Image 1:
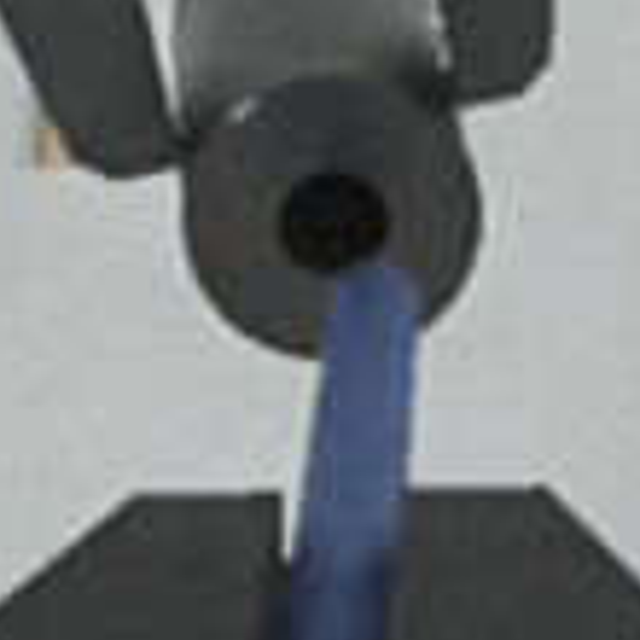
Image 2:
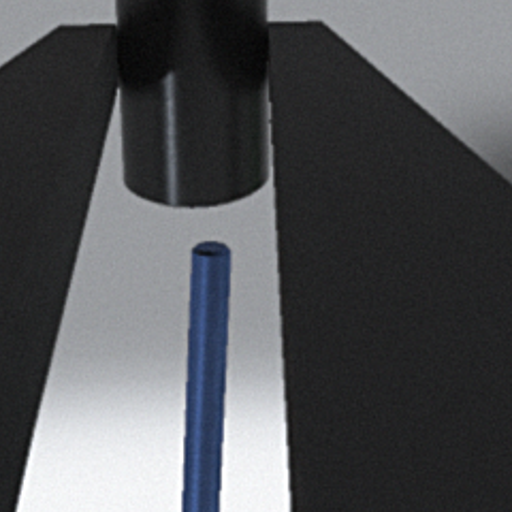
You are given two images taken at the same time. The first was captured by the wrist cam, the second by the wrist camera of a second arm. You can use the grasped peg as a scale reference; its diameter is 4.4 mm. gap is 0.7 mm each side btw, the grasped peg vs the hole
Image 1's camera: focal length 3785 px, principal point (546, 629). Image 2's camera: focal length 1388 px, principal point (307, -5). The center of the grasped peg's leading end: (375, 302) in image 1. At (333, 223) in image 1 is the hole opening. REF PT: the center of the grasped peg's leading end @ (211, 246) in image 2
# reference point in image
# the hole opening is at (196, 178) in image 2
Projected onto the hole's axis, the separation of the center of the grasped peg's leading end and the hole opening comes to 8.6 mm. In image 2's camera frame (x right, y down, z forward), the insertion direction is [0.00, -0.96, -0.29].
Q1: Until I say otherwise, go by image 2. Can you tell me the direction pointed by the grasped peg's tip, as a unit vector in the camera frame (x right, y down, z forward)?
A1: [0.05, -0.99, -0.15]
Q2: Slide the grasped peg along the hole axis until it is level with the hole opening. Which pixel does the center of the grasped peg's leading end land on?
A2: (210, 172)
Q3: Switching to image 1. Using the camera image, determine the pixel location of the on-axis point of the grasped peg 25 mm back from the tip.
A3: (360, 435)
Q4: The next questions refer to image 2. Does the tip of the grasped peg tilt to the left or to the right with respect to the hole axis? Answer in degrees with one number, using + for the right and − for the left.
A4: +3.7
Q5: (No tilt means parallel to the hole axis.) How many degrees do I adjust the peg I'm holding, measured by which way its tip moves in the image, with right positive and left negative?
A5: -3.7°
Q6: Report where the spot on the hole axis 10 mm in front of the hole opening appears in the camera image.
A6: (199, 264)
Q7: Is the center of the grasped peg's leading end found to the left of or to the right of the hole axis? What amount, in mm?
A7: Right, 1.4 mm
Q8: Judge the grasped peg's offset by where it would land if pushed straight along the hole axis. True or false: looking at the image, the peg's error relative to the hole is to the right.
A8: True
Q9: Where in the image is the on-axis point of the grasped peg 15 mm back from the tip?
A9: (206, 377)
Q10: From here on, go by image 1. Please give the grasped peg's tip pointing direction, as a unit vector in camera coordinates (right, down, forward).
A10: [-0.02, -0.31, 0.95]
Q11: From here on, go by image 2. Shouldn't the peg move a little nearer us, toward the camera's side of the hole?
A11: Yes
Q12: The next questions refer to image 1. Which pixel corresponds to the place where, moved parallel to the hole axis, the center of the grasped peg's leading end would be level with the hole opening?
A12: (365, 243)
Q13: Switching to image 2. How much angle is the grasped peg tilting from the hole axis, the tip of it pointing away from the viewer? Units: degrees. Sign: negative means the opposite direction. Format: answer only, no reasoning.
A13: +7.9
